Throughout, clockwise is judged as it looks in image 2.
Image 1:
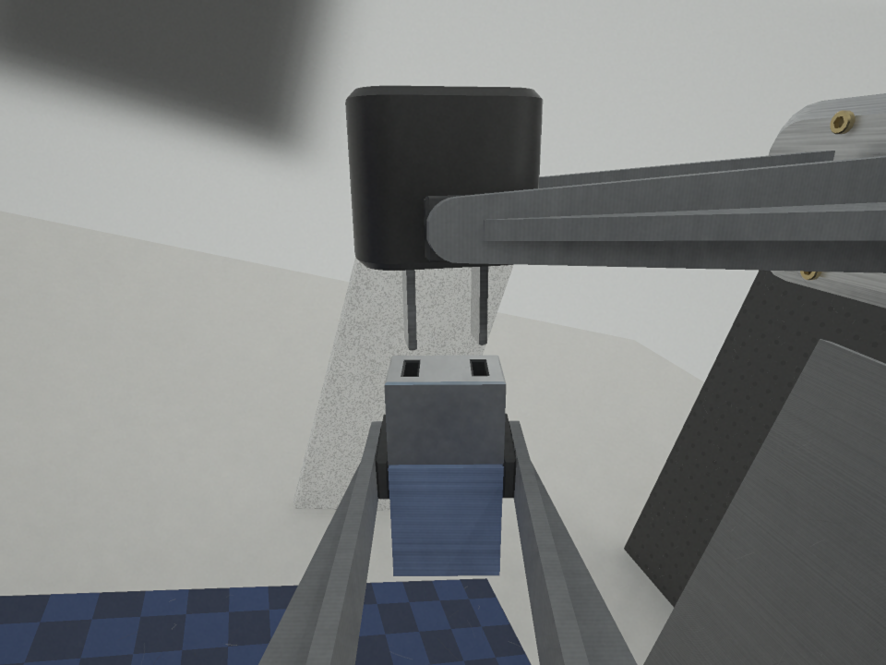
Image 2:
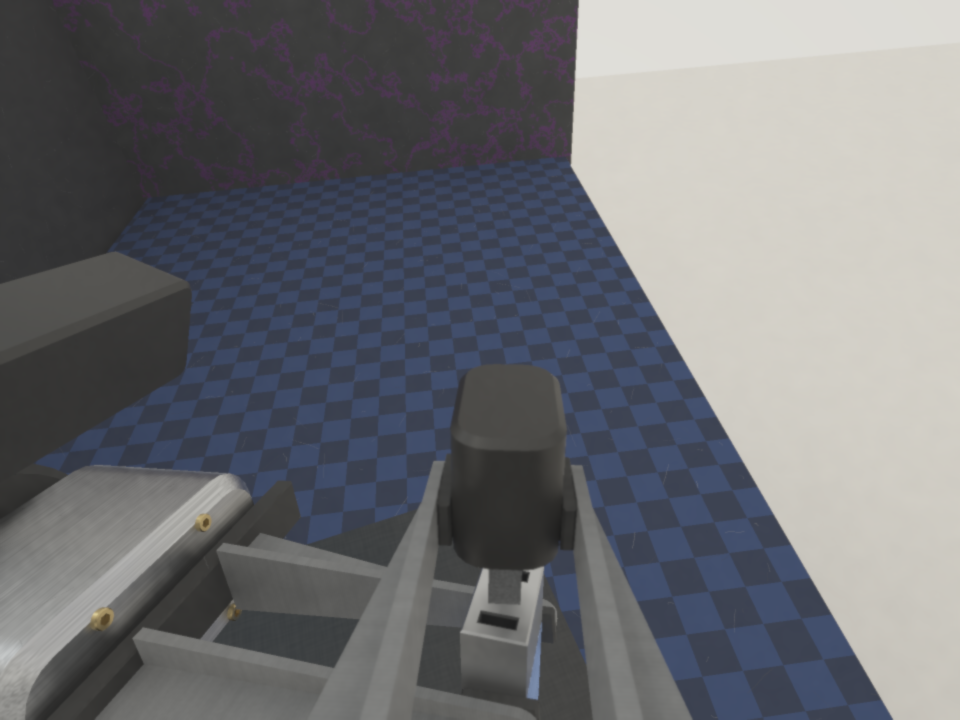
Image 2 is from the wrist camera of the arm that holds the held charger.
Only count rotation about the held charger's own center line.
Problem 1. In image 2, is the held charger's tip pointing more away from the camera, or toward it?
Away
